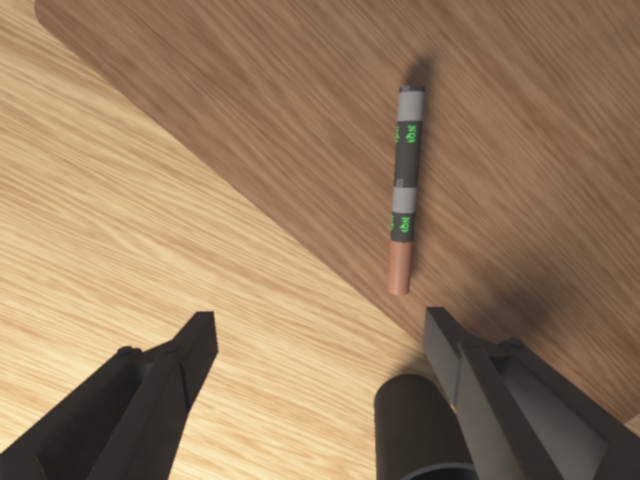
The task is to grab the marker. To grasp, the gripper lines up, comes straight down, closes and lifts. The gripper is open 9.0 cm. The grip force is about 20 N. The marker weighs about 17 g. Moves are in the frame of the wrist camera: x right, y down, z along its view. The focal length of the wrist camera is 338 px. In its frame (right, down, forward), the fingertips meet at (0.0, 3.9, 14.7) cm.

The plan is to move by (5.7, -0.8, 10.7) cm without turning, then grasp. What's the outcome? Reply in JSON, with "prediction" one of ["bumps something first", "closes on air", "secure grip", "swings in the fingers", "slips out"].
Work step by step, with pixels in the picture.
Open fingertips: (336, 282) and (456, 280)
Their height above the table: 0.6 cm
Way in: clear.
The fingers overlap it by 1.0 cm from their tips.
Width at the pads: 1.6 cm
Once gripped, the pads press on it head-on.
Weight: about 17 g
Center of mass: (404, 198), 6.3 cm horizontally from the middle of where it's gripped
The pads can hold that.
Answer: {"prediction": "secure grip"}

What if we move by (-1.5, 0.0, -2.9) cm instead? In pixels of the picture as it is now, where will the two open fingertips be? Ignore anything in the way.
(147, 355) and (407, 350)

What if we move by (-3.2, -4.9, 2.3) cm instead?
(165, 222) and (345, 218)

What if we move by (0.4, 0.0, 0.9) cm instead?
(231, 326) and (427, 323)
